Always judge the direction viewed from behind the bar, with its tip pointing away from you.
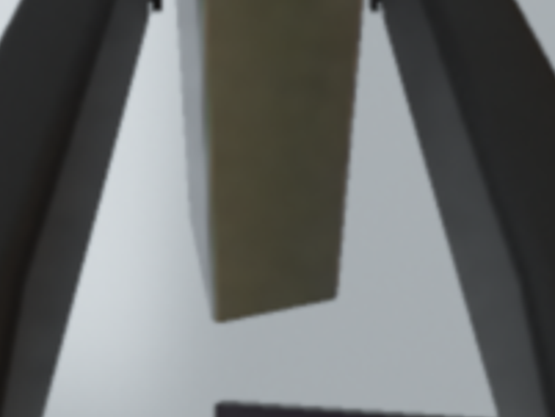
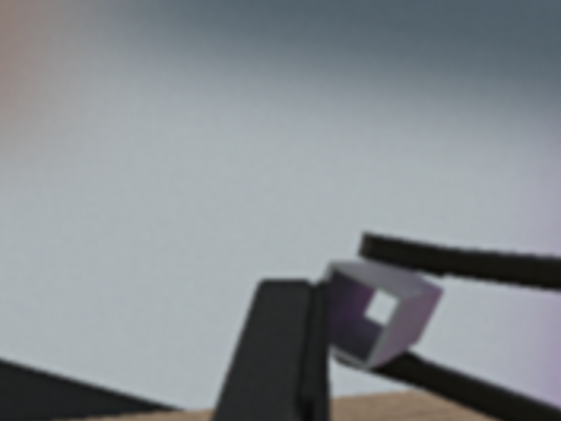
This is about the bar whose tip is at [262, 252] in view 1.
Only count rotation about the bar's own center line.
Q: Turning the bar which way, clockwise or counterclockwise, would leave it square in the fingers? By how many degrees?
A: 12° clockwise
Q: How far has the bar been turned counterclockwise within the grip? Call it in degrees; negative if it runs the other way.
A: 12
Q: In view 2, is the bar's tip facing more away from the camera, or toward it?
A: Toward
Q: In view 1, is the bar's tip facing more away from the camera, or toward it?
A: Away
